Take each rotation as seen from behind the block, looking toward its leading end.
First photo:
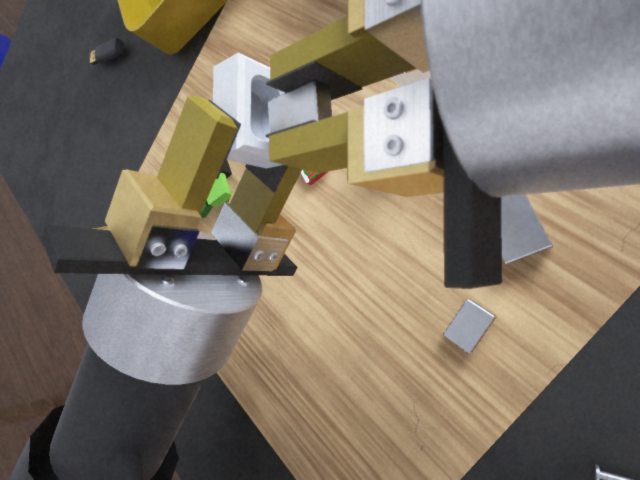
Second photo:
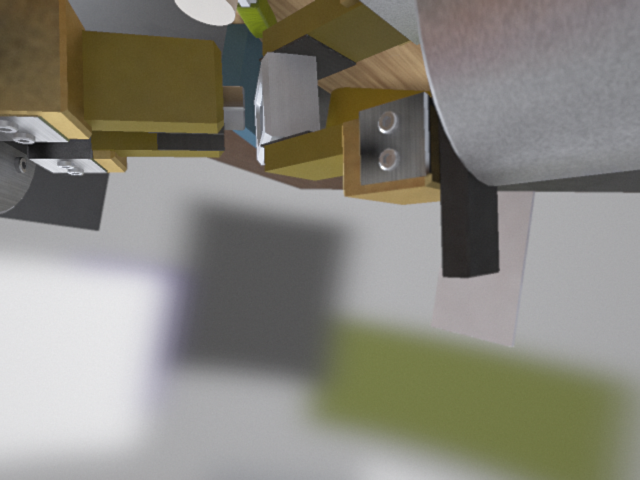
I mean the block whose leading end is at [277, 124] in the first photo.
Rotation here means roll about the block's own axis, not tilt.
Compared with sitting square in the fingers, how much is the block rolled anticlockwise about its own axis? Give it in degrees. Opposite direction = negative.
4.1
